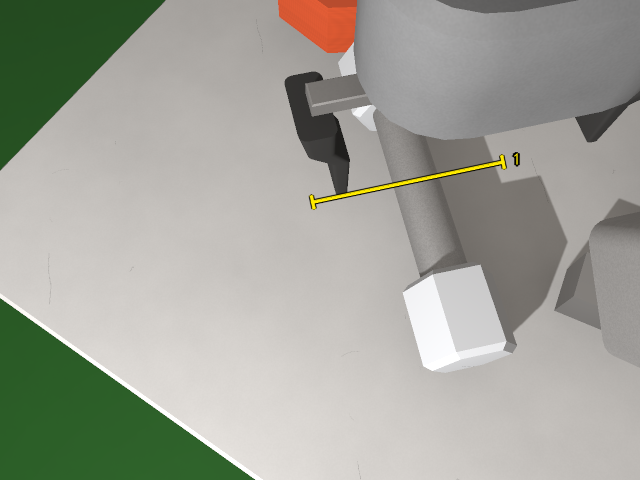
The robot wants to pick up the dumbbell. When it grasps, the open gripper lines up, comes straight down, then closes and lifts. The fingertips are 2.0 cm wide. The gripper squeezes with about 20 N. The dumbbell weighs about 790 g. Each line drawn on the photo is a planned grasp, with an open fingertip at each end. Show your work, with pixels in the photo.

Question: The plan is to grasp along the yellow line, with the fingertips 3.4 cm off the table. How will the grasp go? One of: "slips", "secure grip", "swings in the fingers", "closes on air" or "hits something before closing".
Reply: Open fingertips: (312, 202) and (503, 162)
Way in: clear.
Between the pads: nothing. They close 0.2 cm short of it.
Answer: closes on air
